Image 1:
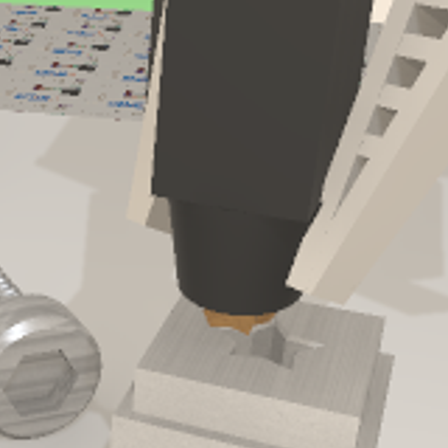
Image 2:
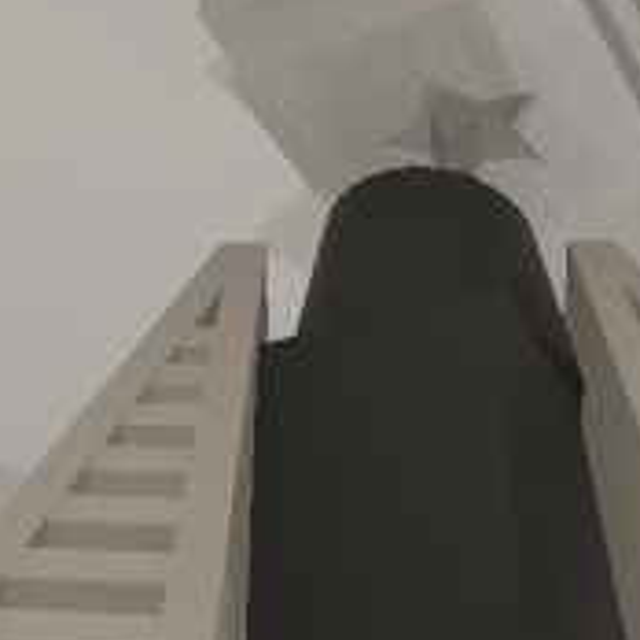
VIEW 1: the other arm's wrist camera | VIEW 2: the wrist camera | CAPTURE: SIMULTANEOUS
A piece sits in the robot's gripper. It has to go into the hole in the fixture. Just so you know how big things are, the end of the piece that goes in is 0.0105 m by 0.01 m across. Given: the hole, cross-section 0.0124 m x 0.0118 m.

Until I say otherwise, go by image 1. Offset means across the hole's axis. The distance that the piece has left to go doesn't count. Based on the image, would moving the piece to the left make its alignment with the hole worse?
Yes
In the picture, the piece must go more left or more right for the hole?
More right
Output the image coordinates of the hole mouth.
[265, 341]
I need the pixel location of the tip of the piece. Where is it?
[235, 320]
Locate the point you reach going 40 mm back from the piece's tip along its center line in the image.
[274, 11]
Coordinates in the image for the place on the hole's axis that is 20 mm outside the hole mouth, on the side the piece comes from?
[285, 199]
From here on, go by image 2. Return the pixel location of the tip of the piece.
[429, 193]
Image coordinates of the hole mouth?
[465, 138]
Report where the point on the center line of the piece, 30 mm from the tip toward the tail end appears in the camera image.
[444, 534]
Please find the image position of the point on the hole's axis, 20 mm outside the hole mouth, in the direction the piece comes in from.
[480, 349]
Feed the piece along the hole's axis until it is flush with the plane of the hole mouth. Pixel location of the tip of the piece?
[427, 164]
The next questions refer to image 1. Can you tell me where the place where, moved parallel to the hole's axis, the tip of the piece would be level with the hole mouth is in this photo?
[233, 340]
